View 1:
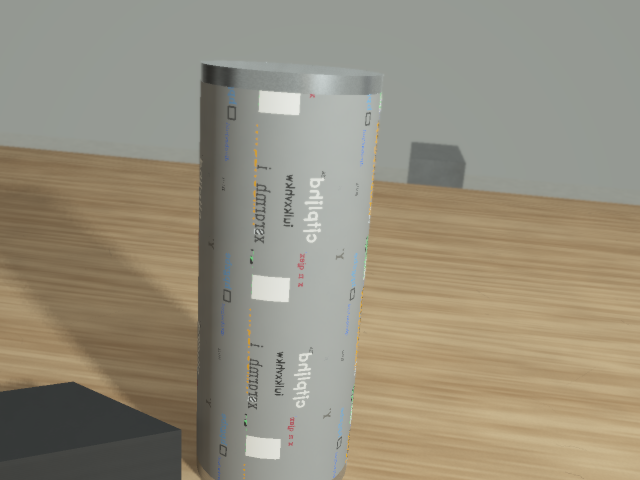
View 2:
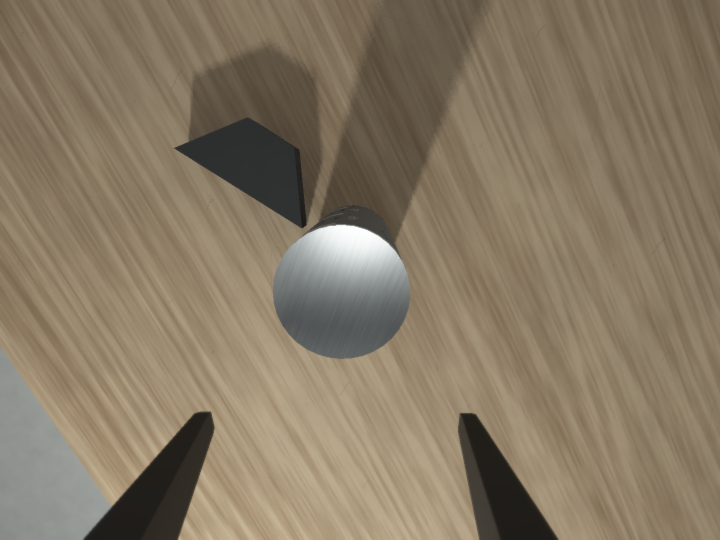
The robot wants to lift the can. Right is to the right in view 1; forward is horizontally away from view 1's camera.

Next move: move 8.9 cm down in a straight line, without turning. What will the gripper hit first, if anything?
Nothing
